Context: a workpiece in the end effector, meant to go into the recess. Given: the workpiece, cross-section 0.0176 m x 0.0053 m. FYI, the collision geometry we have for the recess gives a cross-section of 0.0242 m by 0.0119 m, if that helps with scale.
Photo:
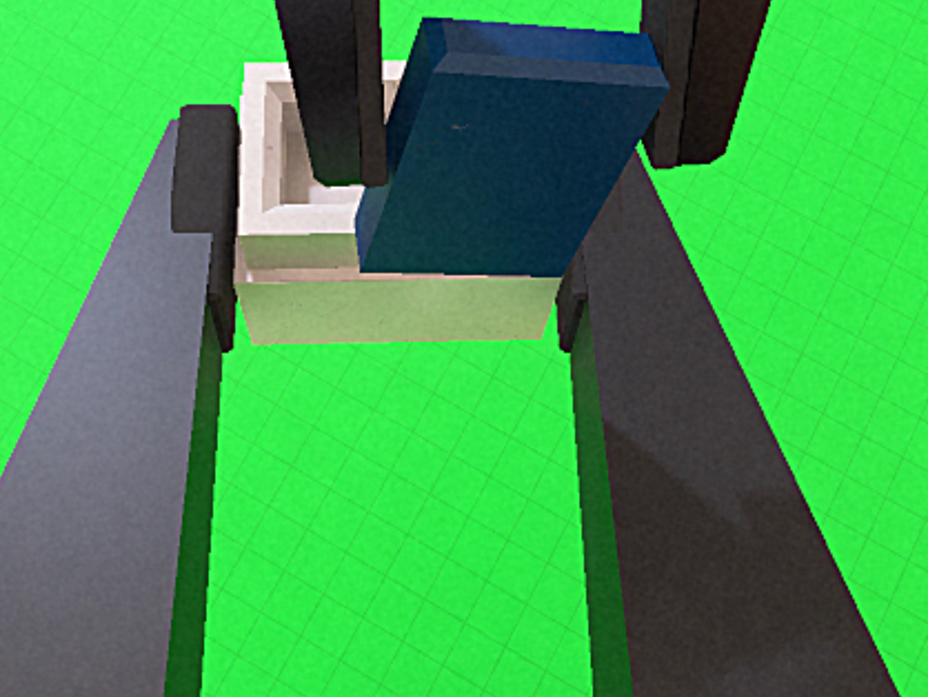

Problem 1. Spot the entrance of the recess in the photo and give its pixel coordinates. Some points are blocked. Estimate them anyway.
(396, 143)
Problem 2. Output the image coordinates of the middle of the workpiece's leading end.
(455, 255)
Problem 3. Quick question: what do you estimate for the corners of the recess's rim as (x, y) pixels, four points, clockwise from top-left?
(280, 95), (509, 91), (517, 194), (278, 198)
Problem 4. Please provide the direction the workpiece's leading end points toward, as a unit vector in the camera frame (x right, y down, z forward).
[-0.22, 0.63, 0.74]
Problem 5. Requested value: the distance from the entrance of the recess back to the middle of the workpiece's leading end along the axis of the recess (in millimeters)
16.3 mm
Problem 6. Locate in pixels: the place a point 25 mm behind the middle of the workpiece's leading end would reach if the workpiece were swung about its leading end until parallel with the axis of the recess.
(472, 119)
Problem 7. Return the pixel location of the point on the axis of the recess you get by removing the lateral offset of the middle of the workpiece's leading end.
(397, 64)
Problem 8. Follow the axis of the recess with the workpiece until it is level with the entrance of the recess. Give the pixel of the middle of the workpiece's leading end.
(446, 317)
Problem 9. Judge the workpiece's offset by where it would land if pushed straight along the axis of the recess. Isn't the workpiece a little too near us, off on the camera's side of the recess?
Yes
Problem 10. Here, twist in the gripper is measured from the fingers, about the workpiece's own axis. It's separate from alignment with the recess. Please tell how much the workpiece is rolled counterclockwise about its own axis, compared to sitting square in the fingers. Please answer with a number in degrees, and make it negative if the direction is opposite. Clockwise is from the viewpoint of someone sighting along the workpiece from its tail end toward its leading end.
3
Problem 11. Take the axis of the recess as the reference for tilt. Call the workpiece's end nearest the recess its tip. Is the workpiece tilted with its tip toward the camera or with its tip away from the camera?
It's tilted 15° with its tip toward the camera.
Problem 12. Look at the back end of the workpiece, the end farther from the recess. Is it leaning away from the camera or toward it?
Away
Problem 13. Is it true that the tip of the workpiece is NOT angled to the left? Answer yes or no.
no
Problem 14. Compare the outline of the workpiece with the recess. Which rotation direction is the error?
Counterclockwise
